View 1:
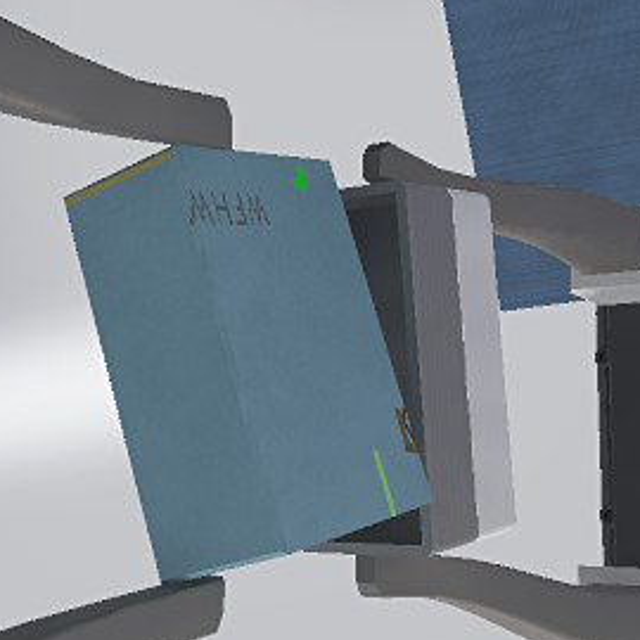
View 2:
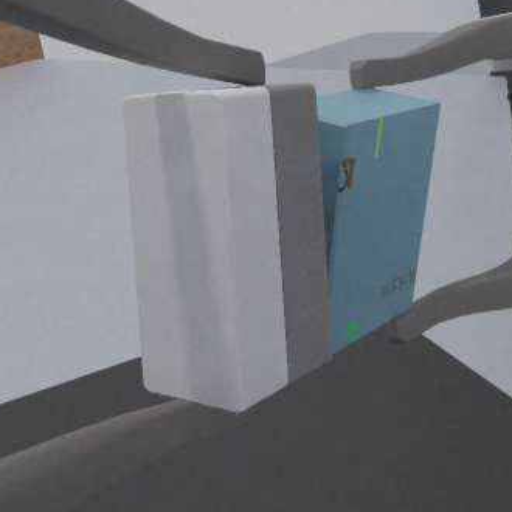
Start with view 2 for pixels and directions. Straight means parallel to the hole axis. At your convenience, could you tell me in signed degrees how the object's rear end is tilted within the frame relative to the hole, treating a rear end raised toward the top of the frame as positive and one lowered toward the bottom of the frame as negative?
+2°
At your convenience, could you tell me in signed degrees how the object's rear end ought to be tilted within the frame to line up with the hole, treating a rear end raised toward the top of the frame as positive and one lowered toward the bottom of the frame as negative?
-2°
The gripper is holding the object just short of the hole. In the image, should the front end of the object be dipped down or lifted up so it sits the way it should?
up
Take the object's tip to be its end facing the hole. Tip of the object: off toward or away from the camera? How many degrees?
Away, 3°
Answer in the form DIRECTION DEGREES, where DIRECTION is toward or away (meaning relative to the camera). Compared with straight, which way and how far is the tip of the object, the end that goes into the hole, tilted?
away 3
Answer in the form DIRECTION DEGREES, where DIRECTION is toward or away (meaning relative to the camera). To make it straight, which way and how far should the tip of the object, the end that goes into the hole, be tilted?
toward 3
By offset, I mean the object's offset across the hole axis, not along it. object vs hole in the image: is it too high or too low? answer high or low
low
